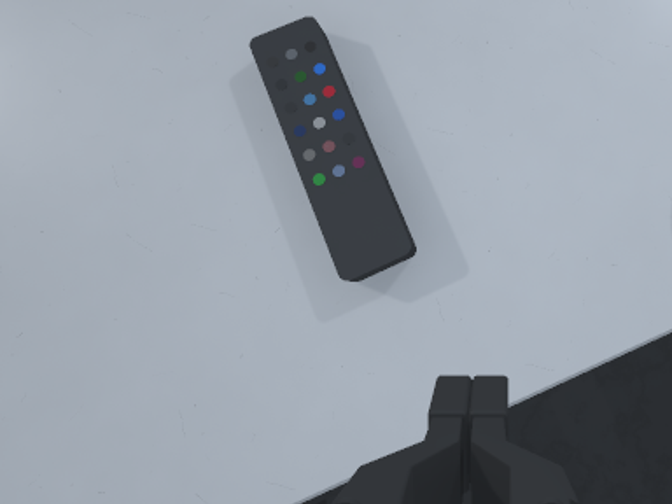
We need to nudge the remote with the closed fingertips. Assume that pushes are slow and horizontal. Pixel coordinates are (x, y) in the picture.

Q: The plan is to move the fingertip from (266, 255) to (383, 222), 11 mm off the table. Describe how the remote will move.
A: It slides, and turns counterclockwise by about 25° (seen from above).
